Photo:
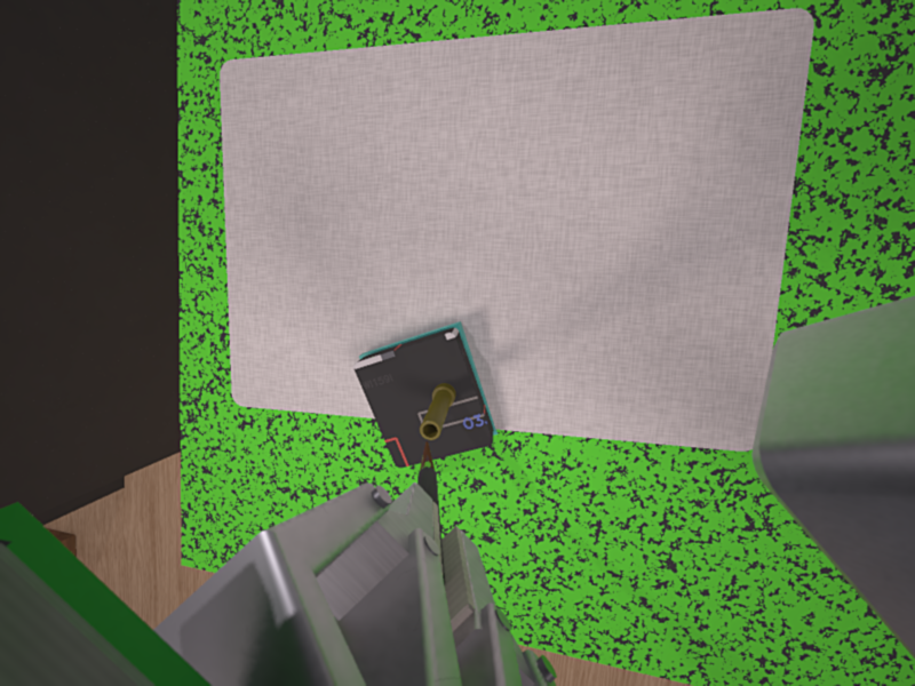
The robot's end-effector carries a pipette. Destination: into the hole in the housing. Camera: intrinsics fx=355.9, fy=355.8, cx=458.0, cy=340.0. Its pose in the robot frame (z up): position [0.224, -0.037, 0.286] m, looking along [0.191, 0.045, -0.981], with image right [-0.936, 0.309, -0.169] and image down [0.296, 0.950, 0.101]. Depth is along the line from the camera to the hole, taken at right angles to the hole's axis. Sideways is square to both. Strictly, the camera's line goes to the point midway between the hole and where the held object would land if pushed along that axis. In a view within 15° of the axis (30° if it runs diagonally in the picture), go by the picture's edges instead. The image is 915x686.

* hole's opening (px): [430, 430]
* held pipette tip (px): [427, 442]
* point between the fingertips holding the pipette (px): [424, 536]
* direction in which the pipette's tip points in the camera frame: [-0.09, -0.01, 1.00]
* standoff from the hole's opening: 1.15 cm
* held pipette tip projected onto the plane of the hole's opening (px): [430, 432]
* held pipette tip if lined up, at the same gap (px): [426, 440]
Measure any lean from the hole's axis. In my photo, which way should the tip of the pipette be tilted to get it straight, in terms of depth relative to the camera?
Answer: Toward the camera
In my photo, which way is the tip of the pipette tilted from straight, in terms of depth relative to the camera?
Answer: Away from the camera
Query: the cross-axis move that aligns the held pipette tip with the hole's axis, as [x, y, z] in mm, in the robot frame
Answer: [0.0, -1.4, 0.2]
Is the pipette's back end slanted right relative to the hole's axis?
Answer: yes
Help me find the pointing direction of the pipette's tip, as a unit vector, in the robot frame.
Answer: [0.27, 0.01, -0.96]
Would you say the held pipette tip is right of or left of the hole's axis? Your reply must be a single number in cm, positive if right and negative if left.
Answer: 0.09
